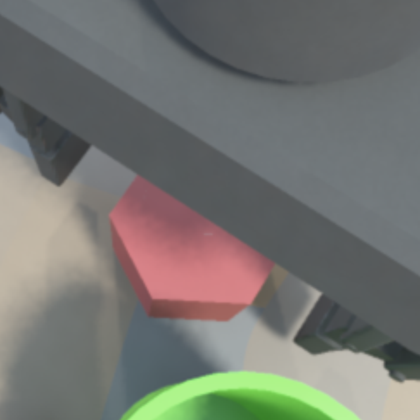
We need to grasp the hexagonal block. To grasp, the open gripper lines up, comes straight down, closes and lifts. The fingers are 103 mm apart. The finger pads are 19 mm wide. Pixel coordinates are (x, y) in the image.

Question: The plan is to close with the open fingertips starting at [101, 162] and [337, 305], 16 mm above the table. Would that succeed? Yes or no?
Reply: Yes
